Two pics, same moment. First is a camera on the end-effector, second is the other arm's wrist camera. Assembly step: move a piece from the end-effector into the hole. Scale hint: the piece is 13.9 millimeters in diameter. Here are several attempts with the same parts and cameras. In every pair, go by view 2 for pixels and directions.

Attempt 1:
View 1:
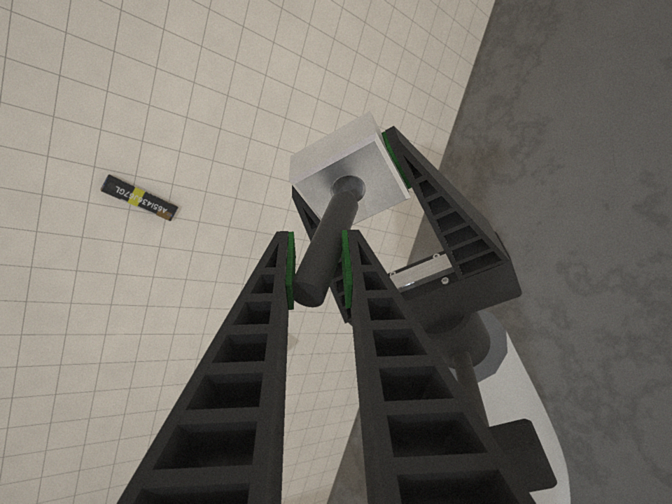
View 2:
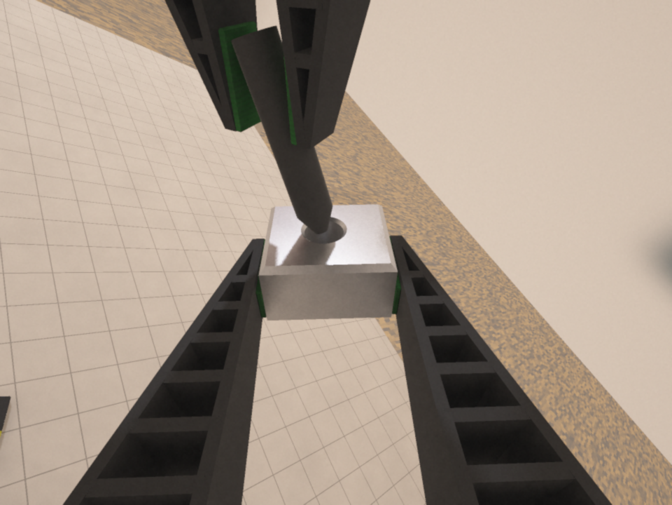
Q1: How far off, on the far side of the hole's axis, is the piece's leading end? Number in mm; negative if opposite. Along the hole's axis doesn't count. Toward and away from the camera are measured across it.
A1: -2
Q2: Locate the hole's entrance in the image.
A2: (323, 229)
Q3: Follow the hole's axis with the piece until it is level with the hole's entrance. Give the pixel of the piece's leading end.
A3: (321, 232)

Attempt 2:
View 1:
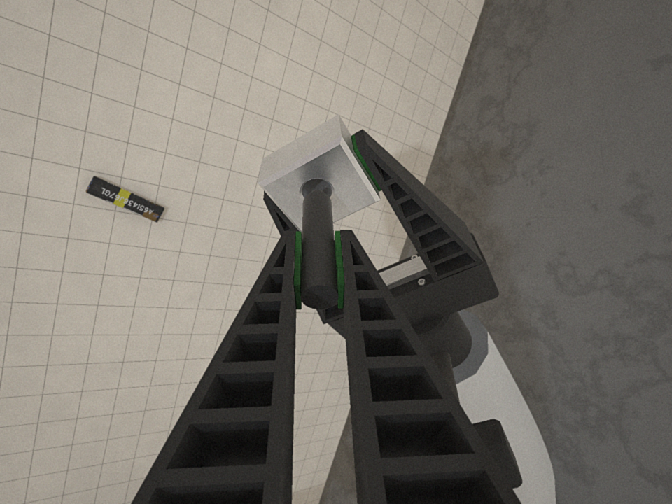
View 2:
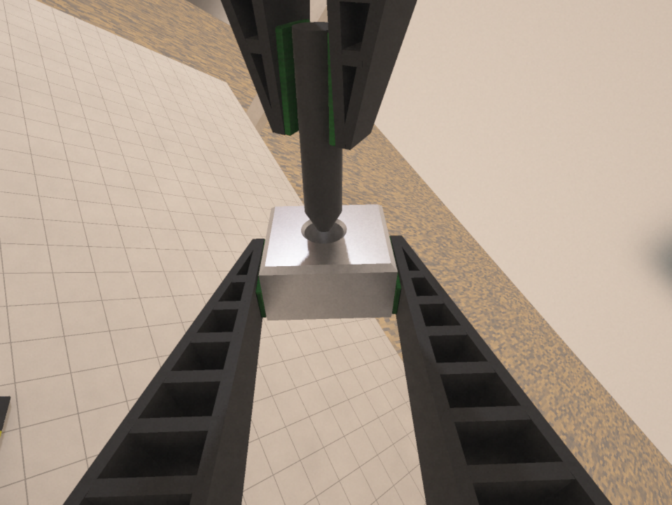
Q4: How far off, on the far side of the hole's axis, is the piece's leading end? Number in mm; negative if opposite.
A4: 0
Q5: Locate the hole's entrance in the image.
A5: (323, 229)
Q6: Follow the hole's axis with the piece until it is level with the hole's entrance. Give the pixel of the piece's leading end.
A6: (323, 229)

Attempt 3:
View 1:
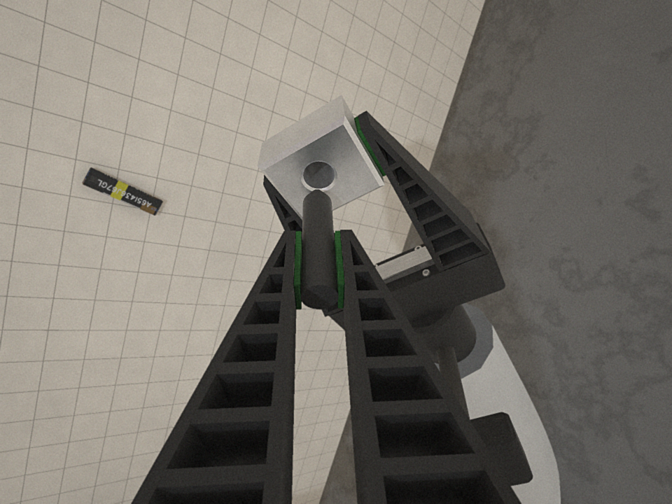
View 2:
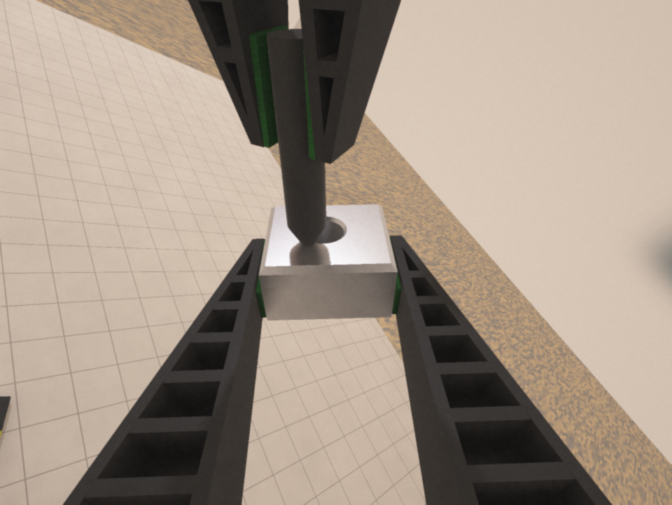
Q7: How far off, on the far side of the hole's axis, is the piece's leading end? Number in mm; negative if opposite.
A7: -7
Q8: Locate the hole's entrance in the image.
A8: (323, 229)
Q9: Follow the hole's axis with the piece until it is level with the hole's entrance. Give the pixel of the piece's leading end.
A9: (308, 242)

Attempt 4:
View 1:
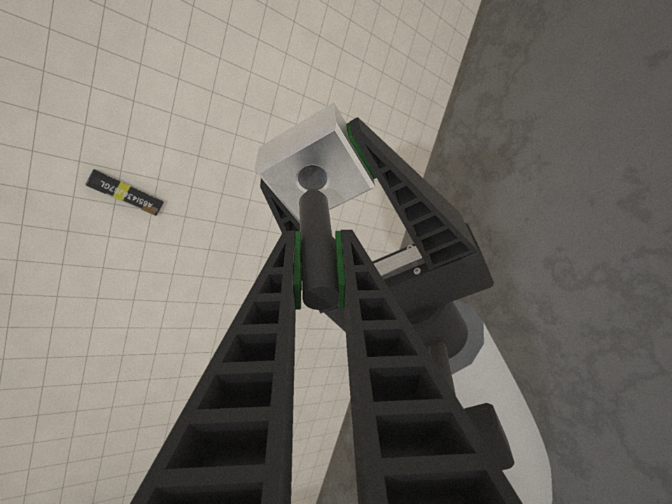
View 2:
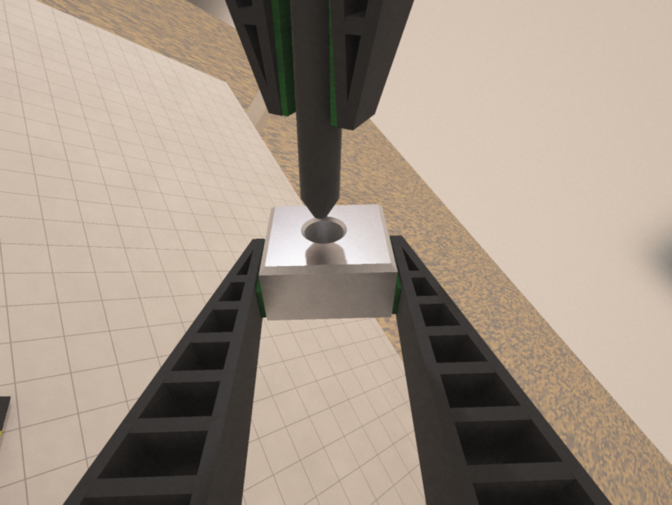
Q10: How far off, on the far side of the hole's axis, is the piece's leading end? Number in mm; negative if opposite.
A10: -2
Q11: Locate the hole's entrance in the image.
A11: (323, 229)
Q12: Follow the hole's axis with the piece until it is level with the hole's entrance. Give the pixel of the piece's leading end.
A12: (320, 232)
